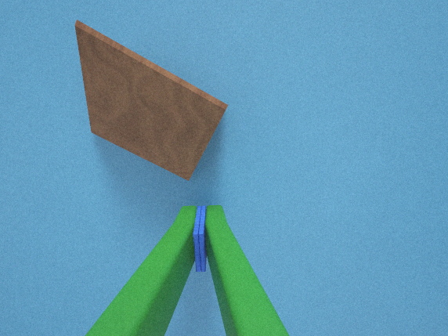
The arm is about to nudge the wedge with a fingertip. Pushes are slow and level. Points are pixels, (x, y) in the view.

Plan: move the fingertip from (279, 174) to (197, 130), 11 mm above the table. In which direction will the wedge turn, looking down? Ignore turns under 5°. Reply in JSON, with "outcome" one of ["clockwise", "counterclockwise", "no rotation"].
{"outcome": "no rotation"}
